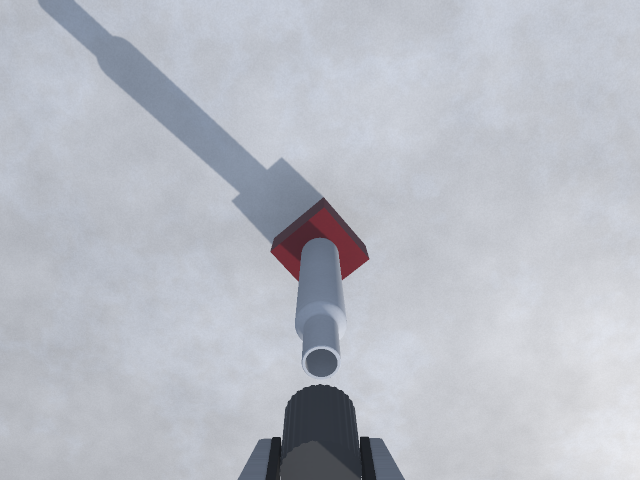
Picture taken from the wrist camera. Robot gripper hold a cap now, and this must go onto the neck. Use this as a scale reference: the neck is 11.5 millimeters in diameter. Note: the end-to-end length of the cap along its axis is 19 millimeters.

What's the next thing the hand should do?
It's lined up and straight, so push it straight on.
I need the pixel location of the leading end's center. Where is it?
[320, 414]
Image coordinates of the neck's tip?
[321, 363]
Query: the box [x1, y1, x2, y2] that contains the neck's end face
[301, 345, 341, 380]
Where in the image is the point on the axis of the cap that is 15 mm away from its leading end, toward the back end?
[320, 460]
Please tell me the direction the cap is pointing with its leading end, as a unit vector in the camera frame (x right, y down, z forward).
[-0.01, -0.32, 0.95]
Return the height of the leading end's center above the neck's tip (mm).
22 mm
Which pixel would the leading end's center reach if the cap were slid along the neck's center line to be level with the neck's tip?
[319, 363]
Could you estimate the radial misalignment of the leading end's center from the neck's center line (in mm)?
0 mm
